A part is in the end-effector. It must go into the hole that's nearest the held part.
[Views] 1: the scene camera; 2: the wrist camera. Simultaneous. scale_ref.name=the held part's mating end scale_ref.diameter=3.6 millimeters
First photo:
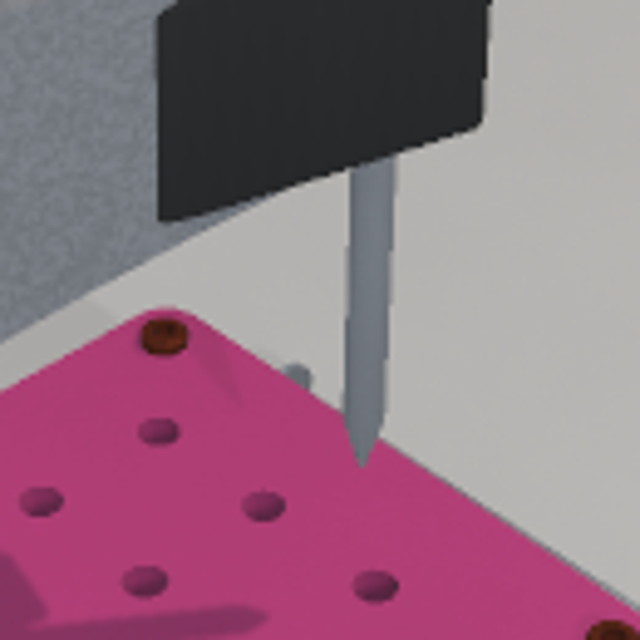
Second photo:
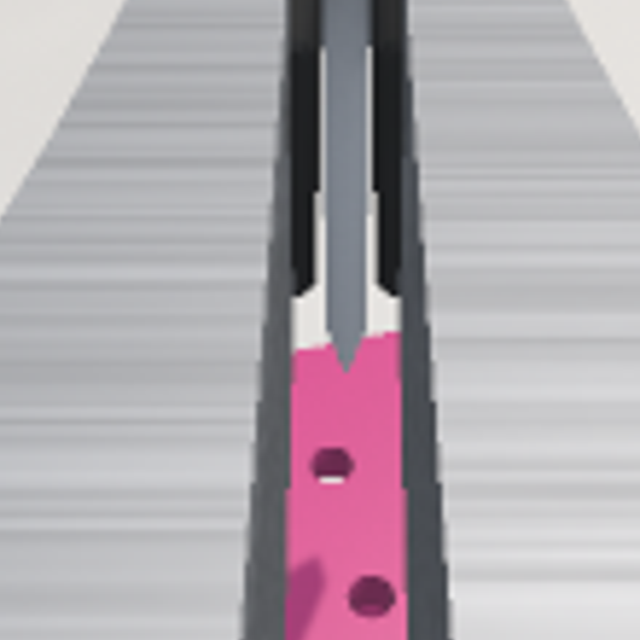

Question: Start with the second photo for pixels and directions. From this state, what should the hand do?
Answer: Shift the part 1 mm left and 3 mm to the far side. Then guide it straight in.
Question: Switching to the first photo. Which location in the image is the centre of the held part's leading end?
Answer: (361, 465)
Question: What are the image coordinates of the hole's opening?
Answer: (375, 586)
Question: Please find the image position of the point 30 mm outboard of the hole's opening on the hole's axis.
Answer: (386, 323)
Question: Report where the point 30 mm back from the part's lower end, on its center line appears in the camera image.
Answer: (373, 179)
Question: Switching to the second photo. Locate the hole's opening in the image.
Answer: (331, 464)
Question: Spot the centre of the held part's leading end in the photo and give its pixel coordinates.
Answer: (346, 368)
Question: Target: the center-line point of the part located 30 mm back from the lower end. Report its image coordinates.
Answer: (346, 106)
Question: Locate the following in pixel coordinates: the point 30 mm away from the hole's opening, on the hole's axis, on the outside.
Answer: (329, 235)
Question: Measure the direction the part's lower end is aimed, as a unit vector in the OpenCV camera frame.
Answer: [0.00, 0.83, 0.56]
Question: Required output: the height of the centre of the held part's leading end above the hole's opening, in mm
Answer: 17 mm
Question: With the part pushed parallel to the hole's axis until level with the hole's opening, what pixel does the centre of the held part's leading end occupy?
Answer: (346, 489)
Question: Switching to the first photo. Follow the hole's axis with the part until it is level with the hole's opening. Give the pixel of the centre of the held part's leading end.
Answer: (356, 606)
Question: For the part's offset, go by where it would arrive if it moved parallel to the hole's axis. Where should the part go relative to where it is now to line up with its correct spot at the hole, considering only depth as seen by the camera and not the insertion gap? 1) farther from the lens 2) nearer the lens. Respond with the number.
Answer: 1
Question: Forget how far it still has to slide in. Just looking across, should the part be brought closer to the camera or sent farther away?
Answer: farther away
